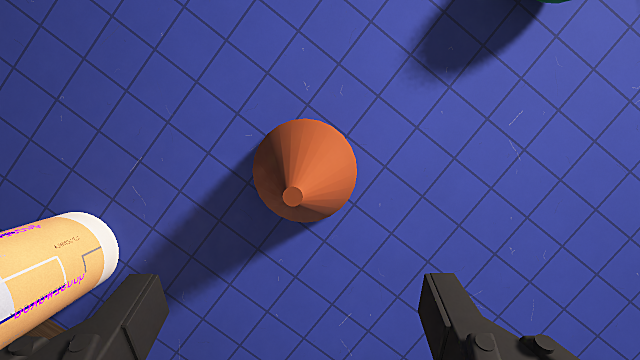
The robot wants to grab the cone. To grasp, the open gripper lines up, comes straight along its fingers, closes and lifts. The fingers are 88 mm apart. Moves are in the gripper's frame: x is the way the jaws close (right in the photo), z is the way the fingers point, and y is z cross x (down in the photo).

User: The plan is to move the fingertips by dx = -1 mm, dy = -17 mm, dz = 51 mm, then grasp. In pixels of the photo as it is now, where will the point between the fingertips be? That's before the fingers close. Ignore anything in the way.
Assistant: (297, 179)

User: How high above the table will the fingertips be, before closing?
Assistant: 64 mm

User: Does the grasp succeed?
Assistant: Yes
